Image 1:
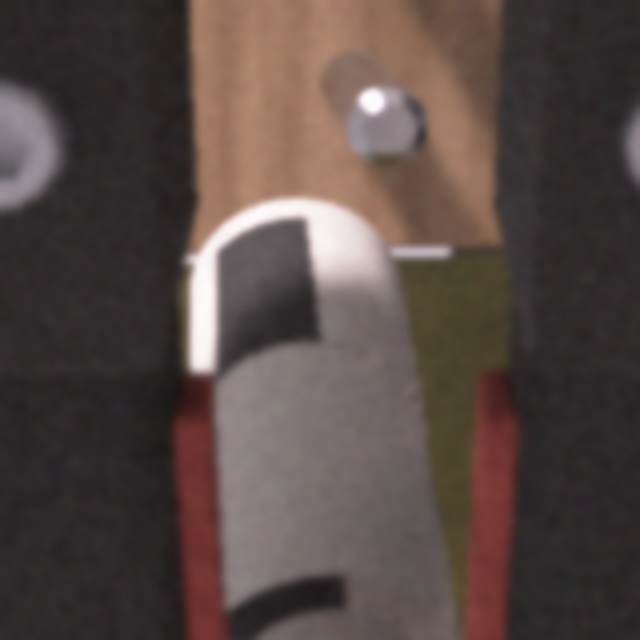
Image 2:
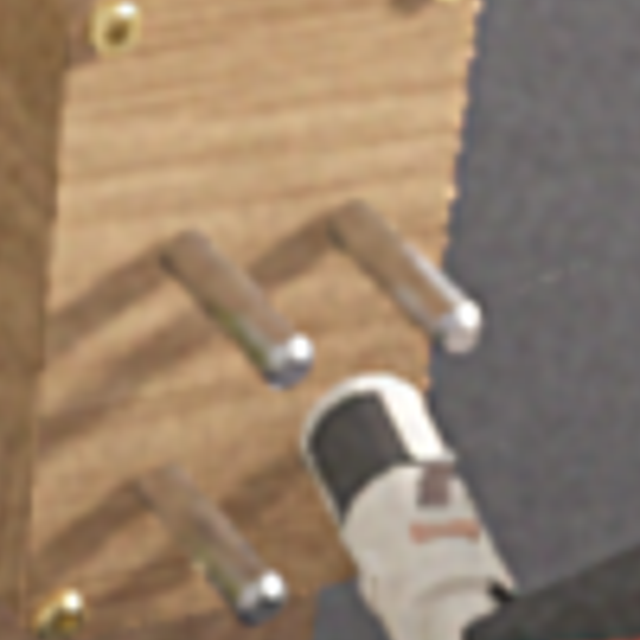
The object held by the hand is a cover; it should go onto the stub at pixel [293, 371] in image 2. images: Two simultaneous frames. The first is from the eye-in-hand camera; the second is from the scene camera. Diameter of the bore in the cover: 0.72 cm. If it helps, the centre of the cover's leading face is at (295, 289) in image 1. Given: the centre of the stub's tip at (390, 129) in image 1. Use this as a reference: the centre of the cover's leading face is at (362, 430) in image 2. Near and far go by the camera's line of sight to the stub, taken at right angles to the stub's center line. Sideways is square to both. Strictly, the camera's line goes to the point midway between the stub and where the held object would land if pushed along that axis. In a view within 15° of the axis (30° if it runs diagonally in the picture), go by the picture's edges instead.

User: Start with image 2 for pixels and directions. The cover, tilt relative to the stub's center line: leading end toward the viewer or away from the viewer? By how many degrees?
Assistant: Away, 11°

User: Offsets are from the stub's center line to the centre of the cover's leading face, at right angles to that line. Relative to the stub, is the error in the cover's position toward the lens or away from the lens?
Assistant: Toward the lens

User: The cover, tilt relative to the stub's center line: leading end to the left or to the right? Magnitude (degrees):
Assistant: Right, 9°

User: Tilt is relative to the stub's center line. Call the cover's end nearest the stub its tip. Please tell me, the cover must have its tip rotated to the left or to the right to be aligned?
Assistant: To the left.
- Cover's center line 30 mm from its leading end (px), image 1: (317, 545)
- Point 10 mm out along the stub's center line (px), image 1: (405, 150)
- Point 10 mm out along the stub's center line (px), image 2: (332, 413)
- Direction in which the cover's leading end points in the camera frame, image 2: [-0.24, -0.53, 0.81]
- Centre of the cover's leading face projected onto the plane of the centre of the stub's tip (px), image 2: (252, 309)
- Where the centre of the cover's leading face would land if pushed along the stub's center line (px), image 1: (273, 207)

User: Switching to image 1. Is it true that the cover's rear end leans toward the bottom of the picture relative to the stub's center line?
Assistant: Yes
